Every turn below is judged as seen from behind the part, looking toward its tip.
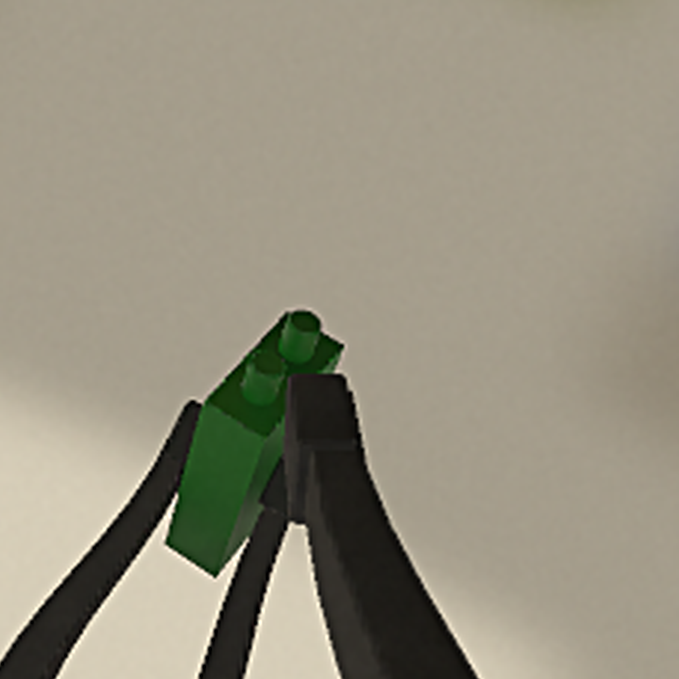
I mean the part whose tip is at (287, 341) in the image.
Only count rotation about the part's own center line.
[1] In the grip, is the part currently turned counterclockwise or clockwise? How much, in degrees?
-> 7 degrees counterclockwise
